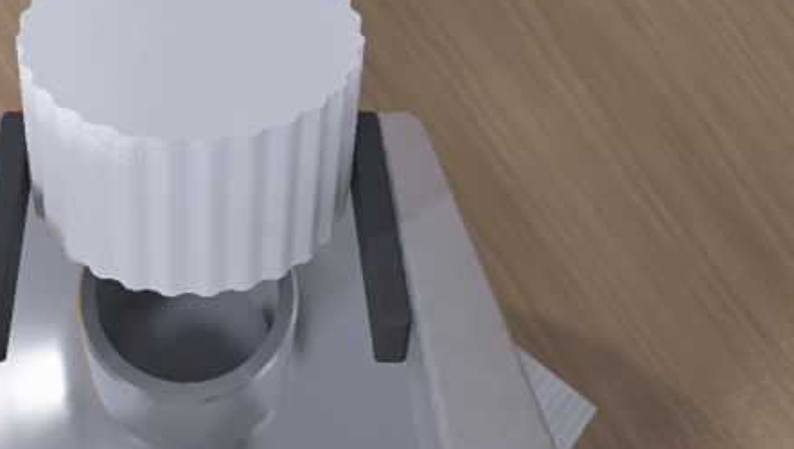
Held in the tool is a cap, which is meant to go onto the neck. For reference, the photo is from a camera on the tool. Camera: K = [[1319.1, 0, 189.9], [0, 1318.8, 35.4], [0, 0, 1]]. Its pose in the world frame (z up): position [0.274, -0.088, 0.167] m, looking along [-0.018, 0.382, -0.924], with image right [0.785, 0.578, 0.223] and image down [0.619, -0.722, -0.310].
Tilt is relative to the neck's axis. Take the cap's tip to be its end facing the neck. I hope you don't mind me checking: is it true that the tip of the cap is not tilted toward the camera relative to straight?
No
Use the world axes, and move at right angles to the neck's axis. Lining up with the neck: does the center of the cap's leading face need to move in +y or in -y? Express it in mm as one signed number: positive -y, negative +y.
6
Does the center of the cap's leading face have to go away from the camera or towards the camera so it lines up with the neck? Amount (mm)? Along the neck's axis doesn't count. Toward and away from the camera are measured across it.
towards, 7 mm
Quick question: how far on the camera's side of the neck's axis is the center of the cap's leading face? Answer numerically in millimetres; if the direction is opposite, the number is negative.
-7
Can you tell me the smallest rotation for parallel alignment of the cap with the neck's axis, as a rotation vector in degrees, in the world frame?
[18, 12, 5]
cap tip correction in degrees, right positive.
2
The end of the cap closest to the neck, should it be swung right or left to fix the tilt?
It should be swung right.
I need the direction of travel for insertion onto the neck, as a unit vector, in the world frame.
[0.31, -0.04, -0.95]
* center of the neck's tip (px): (186, 292)
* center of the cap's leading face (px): (190, 177)
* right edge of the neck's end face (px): (298, 287)
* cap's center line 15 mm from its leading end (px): (190, 32)
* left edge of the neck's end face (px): (75, 296)
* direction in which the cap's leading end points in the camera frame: [0.00, 0.80, 0.60]
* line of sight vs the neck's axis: 20°
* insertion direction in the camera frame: [0.01, 0.52, 0.86]
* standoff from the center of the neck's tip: 9 mm
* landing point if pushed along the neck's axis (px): (191, 218)
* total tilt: 22°
